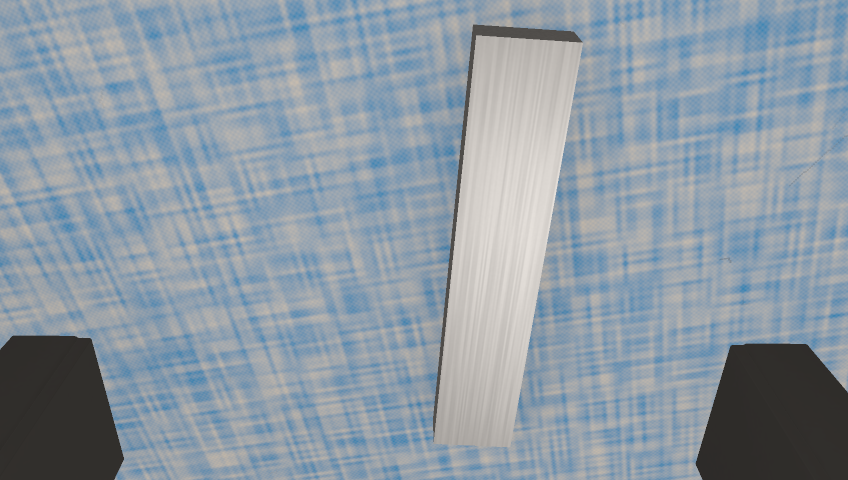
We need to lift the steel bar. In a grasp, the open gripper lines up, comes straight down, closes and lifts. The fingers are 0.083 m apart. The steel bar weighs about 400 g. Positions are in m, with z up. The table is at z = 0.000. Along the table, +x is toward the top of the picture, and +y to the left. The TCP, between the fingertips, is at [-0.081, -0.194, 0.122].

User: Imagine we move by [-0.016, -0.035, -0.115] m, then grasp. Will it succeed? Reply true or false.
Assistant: true

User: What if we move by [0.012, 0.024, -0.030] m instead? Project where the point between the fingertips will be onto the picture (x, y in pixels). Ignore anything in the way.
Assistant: [267, 227]

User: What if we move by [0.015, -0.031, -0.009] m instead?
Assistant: [634, 273]
